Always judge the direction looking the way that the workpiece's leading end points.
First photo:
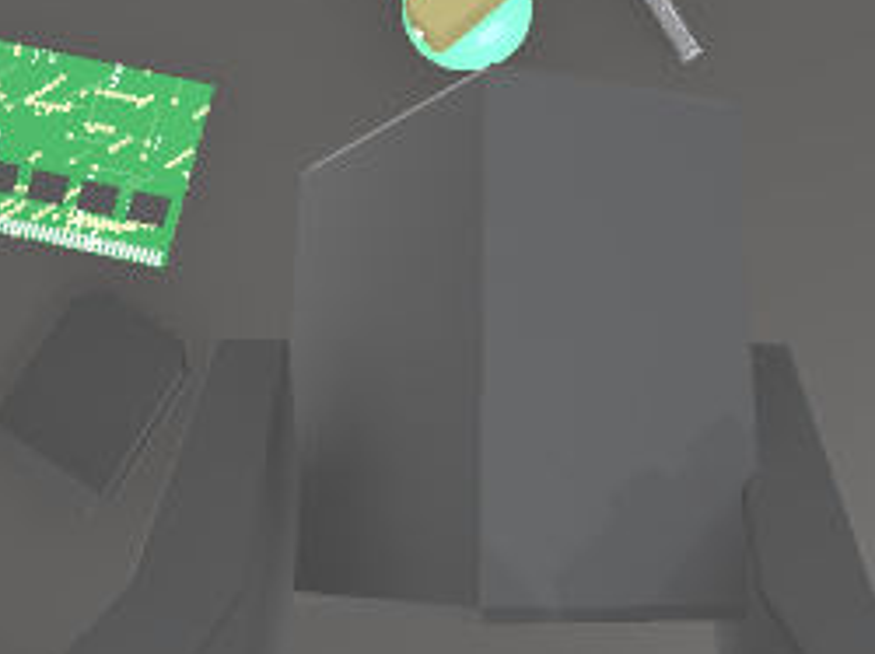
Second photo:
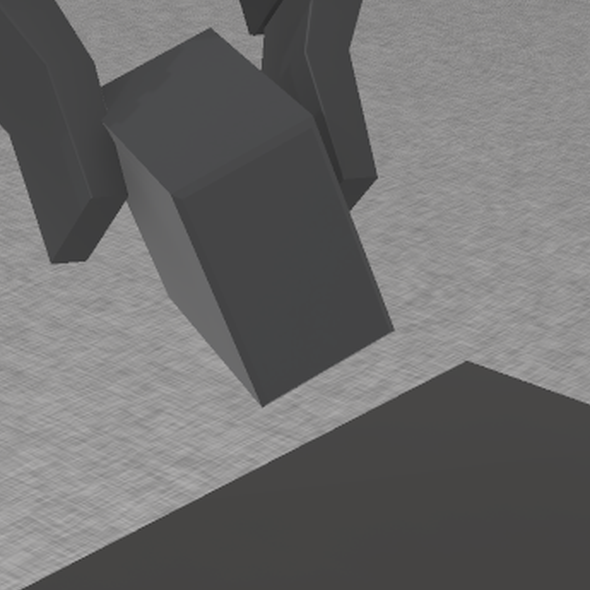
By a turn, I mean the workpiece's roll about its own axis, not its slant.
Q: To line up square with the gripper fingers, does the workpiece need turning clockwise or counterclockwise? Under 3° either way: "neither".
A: Counterclockwise
